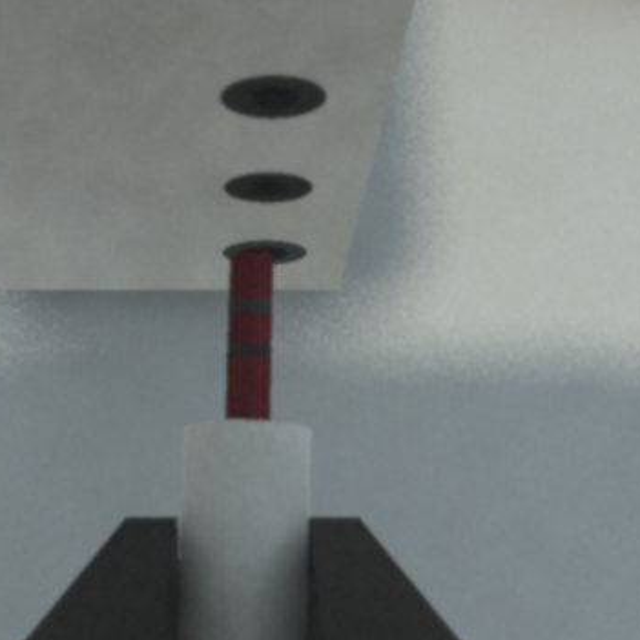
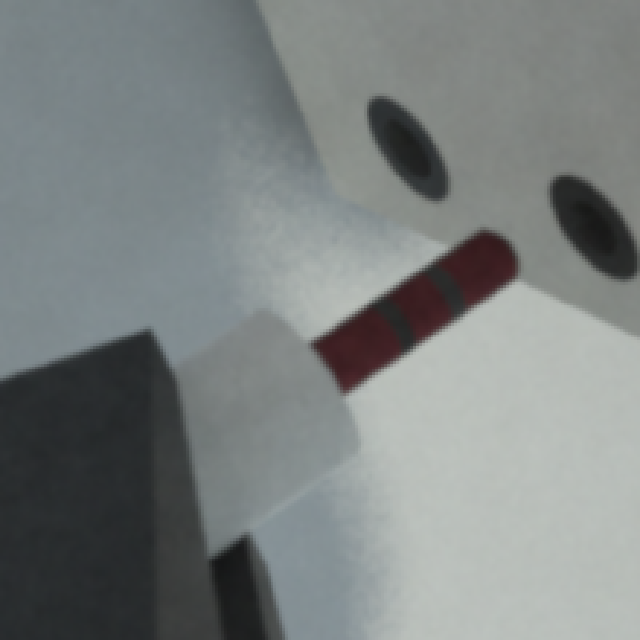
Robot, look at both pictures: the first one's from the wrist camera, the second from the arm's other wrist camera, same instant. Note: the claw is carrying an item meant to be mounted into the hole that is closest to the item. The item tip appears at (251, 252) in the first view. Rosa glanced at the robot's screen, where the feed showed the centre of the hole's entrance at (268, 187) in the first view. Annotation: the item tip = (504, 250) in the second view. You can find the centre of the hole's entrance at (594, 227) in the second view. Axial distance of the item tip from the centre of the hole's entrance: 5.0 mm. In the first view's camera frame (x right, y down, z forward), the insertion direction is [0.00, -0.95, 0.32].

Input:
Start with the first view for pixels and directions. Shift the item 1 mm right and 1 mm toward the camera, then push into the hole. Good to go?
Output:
Yes. It's already straight, so go ahead.
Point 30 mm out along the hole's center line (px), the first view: (271, 578)
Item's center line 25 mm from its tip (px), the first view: (243, 578)
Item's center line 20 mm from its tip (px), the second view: (215, 444)
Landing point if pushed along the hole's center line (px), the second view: (571, 202)
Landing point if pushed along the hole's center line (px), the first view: (251, 193)
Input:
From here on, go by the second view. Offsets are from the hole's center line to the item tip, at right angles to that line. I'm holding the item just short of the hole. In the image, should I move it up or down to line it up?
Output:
down
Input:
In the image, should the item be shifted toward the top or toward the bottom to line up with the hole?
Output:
Toward the bottom
